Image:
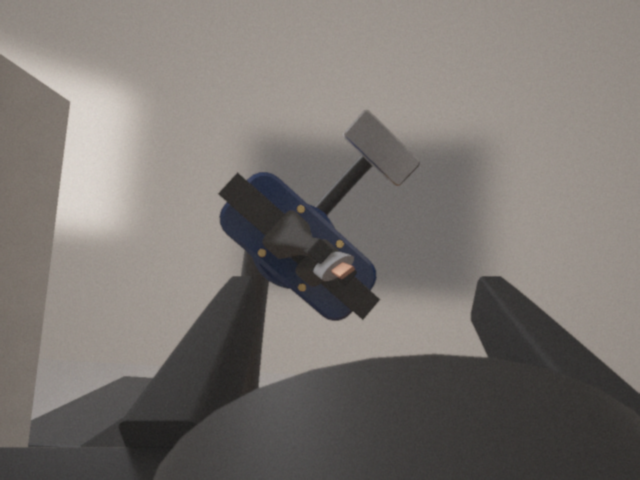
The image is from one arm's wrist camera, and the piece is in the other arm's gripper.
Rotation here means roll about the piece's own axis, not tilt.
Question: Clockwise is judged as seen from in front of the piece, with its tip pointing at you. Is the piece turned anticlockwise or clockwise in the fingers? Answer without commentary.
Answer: Clockwise
